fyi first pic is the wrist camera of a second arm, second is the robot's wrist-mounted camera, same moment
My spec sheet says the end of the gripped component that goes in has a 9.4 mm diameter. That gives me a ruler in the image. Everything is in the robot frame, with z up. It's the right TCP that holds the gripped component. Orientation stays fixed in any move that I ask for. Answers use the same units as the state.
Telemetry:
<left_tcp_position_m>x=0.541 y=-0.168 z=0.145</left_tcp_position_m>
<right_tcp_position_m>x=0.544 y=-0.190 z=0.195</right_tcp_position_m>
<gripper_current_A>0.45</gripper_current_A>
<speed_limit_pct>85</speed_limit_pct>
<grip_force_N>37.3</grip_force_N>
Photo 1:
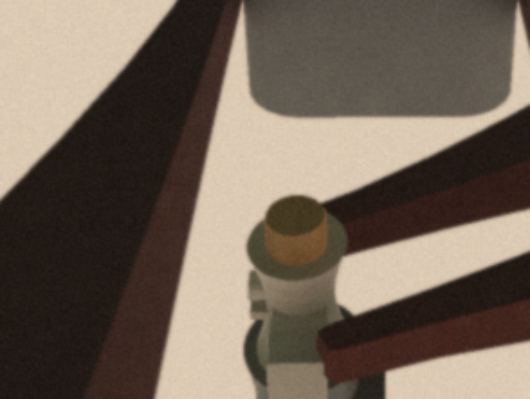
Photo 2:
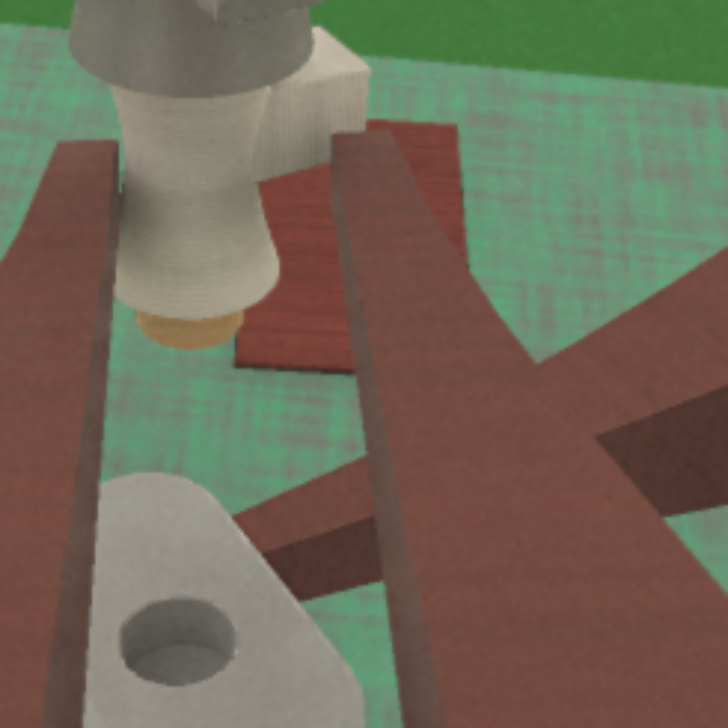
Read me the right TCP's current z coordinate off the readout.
0.195 m
